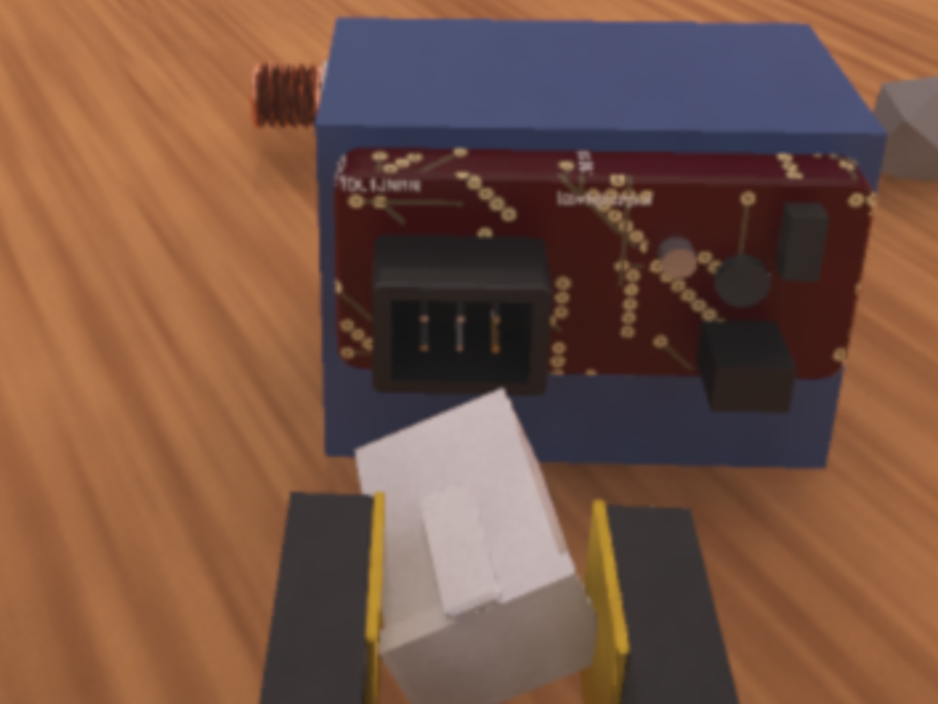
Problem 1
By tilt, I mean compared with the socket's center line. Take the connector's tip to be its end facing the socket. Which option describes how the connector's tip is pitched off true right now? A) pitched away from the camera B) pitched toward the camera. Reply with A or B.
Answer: B
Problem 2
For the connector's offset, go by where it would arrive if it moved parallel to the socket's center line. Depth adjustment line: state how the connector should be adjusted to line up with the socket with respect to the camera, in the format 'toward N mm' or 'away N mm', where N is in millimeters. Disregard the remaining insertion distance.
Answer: away 2.3 mm
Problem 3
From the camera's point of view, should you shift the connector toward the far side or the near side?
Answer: The far side
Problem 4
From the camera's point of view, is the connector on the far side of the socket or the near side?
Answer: The near side
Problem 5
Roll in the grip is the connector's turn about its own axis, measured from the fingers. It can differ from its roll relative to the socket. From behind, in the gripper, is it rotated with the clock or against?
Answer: against
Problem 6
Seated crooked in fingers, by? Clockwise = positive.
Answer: -22.7°
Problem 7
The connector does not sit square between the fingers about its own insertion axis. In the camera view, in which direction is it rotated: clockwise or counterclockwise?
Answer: Counterclockwise
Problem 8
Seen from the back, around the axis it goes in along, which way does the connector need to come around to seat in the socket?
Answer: Clockwise
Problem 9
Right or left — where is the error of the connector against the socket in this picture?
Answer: Left
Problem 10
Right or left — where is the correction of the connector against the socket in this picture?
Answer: Right
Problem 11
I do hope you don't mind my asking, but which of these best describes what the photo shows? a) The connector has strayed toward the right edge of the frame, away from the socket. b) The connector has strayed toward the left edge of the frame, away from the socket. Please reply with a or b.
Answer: b
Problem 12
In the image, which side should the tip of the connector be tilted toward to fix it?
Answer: Right
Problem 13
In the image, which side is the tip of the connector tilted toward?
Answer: Left
